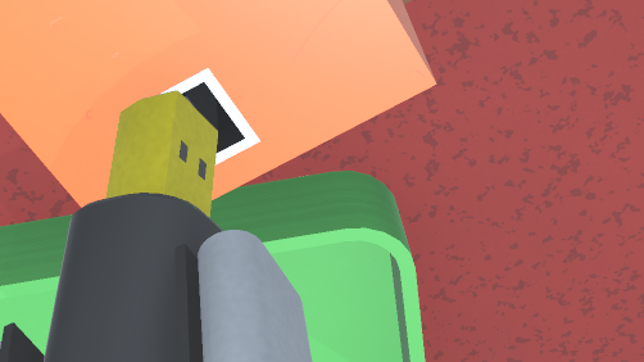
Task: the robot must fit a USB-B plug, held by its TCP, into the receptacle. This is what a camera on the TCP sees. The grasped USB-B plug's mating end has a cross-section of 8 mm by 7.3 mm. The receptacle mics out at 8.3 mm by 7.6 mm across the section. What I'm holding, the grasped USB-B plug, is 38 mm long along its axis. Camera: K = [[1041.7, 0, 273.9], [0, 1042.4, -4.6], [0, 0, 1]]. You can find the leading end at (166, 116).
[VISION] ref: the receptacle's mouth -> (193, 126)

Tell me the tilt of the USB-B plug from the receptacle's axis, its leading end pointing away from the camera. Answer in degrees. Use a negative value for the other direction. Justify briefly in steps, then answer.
If it were straight, the USB-B plug would be seen about 33° from end-on
It's seen about 59° from end-on
Its tail end leans 59 - 33 = 26° further from the camera, so its leading end points nearer to the camera
So: -26
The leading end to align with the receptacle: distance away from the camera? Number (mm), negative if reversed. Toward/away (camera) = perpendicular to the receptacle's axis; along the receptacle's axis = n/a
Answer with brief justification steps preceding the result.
Leading end at (166, 116), receptacle at (193, 126)
Gap along the axis ≈ 4.0 mm
Pushed straight in, it lands at (167, 95)
Its miss has a component of 31.8 px nearer to the camera
Scale that way ≈ 8.16 px/mm
Offset = 31.8 / 8.16 = 3.9 mm
So: 3.9
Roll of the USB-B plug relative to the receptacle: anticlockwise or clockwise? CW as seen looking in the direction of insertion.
Clockwise
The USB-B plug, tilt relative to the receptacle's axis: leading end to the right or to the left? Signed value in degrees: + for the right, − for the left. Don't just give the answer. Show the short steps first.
Leading end at (166, 116)
20 mm back along its center line: (140, 312)
If it were straight, that would be at (163, 252)
The difference has a component of 25.4 px to the left
At about 11.91 px/mm, that's 25.4 / 11.91 = 2.1 mm
Its tail end leans asin(2.1 / 20) = 6° that way, so its leading end points to the right
So: 6
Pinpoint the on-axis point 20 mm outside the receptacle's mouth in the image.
(196, 255)
